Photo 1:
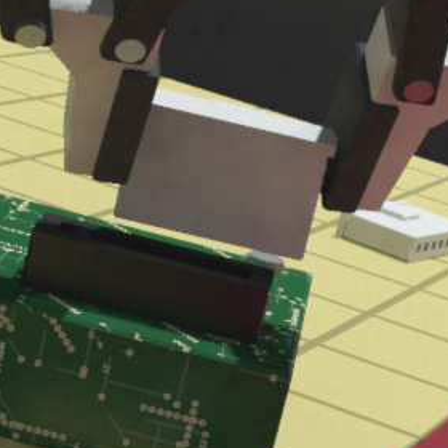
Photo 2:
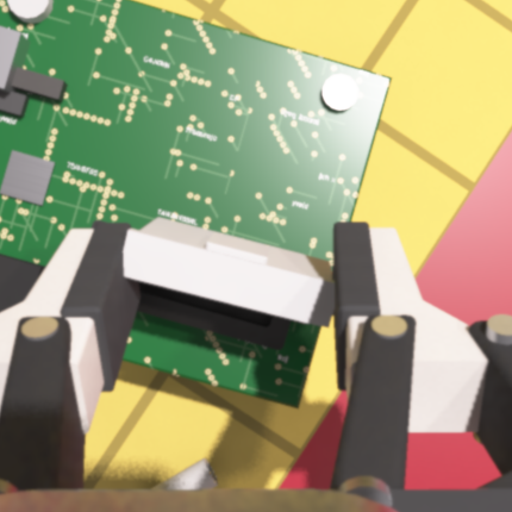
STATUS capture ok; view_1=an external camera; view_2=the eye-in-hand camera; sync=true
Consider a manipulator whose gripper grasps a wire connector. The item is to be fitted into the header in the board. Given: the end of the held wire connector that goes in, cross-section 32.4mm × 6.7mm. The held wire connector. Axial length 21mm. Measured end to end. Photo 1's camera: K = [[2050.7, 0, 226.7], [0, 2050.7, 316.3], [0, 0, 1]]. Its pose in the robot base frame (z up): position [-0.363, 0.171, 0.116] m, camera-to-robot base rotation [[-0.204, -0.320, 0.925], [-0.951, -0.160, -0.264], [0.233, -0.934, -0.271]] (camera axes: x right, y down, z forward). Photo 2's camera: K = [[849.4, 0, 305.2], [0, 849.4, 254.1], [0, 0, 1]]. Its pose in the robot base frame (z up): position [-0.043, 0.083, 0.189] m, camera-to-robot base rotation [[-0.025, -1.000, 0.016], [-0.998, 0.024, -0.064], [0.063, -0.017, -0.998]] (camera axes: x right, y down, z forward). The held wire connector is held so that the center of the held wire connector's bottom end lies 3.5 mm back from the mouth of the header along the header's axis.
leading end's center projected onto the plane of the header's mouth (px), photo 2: (240, 256)

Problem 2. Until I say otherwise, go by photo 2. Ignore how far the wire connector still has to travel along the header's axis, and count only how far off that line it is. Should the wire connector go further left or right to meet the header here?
left
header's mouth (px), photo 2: (188, 285)
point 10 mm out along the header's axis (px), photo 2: (184, 286)

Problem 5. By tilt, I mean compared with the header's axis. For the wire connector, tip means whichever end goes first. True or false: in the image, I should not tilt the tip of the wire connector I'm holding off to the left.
False

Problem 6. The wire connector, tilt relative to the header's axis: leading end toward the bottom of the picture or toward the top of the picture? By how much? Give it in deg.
up, 11°

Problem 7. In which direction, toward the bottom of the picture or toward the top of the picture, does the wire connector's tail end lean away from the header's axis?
down
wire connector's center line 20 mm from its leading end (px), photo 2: (230, 278)

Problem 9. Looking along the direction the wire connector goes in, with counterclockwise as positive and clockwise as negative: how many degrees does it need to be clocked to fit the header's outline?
-2°

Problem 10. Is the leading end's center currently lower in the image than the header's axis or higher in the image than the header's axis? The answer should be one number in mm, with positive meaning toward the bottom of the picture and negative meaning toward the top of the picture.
-5.2
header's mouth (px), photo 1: (155, 250)
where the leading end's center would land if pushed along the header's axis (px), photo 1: (204, 251)

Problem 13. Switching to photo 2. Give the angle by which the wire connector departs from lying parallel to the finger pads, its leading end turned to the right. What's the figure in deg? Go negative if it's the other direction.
0
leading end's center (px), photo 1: (209, 231)
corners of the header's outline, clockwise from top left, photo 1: (62, 220), (254, 269), (250, 280), (54, 230)

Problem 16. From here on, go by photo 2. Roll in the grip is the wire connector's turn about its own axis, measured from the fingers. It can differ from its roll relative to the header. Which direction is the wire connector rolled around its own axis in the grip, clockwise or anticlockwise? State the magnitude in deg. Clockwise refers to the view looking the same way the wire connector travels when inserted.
clockwise, 15°
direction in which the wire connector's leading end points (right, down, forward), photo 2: [0.00, -0.17, 0.99]
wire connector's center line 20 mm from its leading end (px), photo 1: (234, 122)
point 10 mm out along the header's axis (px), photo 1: (169, 192)
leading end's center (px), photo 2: (239, 256)

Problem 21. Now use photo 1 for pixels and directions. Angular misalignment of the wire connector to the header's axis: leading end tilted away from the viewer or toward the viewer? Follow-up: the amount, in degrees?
away, 11°

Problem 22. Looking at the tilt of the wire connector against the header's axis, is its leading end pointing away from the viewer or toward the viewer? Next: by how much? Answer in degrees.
away, 11°
